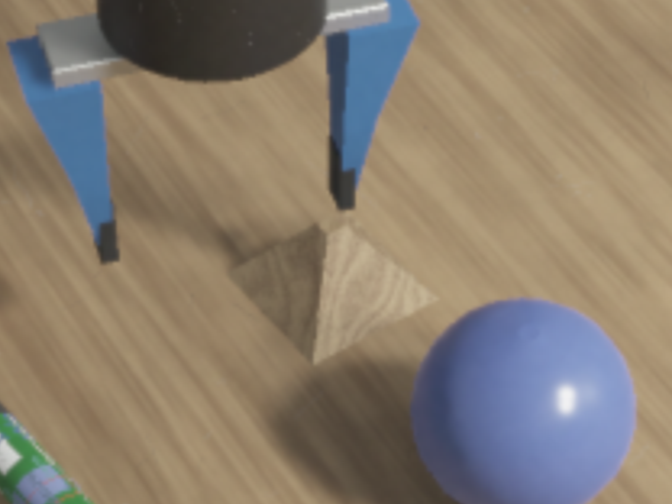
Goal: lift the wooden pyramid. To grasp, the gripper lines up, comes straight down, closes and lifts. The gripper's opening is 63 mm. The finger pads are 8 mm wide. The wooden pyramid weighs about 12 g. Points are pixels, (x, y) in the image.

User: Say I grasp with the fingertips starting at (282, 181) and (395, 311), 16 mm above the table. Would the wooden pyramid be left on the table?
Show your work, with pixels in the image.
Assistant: Way in: clear.
The fingers overlap it by 9 mm from their tips.
They meet a corner or a slope.
That's too steep for friction to hold.
Answer: Yes
